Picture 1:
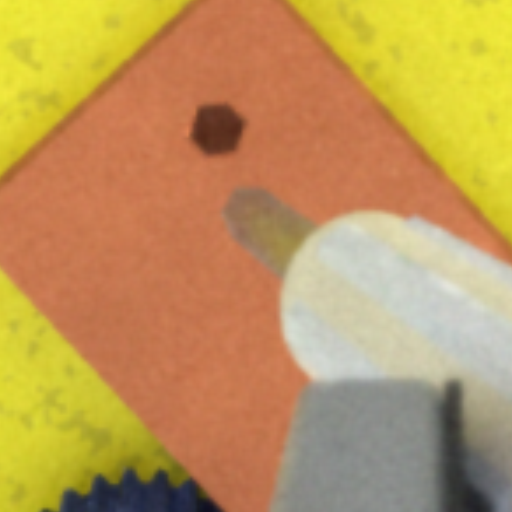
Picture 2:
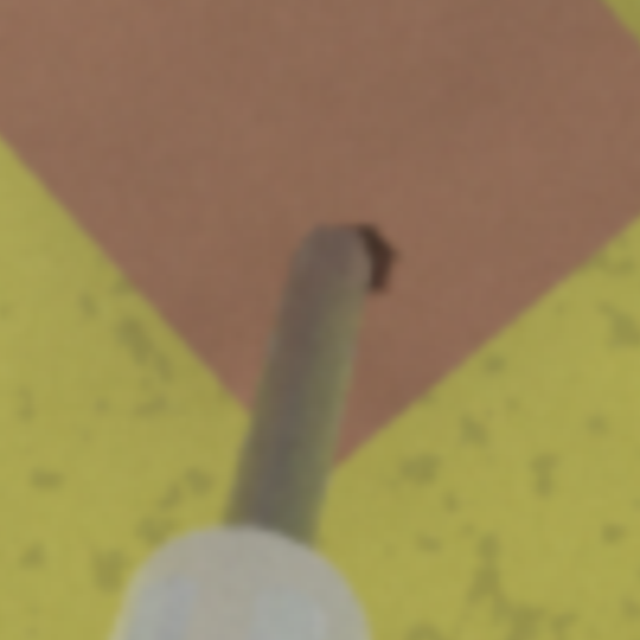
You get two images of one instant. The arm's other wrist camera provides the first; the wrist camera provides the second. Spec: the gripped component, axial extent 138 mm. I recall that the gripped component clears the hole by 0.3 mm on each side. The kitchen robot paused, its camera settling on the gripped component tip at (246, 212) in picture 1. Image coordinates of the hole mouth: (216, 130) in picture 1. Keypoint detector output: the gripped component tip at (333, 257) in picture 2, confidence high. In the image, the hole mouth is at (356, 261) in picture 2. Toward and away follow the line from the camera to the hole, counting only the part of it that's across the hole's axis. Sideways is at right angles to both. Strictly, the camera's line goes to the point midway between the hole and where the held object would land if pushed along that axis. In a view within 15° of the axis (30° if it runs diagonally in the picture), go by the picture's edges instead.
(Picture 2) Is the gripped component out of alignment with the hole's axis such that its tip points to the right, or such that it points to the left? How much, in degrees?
14° right
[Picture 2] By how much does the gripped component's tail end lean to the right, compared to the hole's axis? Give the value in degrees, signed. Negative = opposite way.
-14
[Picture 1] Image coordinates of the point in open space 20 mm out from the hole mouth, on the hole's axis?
(214, 178)
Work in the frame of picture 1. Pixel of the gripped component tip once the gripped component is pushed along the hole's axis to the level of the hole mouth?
(246, 167)
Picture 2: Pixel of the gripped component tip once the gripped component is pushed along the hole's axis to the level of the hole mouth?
(313, 208)
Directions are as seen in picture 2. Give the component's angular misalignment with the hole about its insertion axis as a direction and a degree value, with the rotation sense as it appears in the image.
clockwise 18 deg
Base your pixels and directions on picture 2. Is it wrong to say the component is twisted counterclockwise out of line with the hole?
Yes
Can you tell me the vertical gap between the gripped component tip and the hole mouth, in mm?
18
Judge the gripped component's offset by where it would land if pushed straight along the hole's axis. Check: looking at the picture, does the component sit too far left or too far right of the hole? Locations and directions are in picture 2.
Too far left
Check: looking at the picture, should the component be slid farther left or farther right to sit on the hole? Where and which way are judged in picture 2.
Farther right
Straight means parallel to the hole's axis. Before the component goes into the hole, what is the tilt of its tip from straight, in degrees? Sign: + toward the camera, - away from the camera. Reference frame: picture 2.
+5°
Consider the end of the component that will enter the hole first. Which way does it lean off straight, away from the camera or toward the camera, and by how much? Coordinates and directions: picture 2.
Toward the camera, 5°
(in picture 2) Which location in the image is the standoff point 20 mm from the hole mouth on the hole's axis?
(381, 321)
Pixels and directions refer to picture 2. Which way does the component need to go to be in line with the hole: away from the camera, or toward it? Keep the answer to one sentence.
It needs to go away from the camera.
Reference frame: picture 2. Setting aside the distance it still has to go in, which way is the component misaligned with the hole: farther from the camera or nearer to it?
Nearer
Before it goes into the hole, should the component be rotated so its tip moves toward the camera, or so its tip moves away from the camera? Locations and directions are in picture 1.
It should be rotated so its tip moves toward the camera.
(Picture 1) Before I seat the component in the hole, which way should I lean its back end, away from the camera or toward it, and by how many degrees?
Away from the camera, by 11 degrees.
